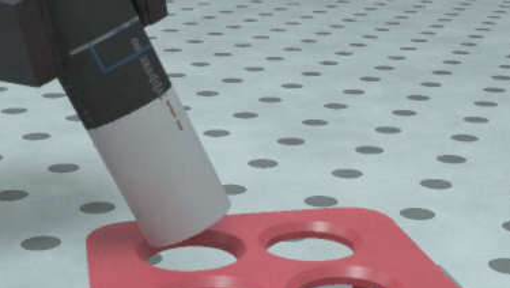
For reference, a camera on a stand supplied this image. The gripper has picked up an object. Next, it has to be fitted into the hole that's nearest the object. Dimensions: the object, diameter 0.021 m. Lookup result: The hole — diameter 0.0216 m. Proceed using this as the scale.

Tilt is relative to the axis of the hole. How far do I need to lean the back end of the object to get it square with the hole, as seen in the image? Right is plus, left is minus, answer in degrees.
25°
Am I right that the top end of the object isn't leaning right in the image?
Yes
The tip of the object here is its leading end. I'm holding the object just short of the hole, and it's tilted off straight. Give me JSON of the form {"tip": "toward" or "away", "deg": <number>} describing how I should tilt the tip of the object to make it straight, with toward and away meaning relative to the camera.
{"tip": "away", "deg": 3}
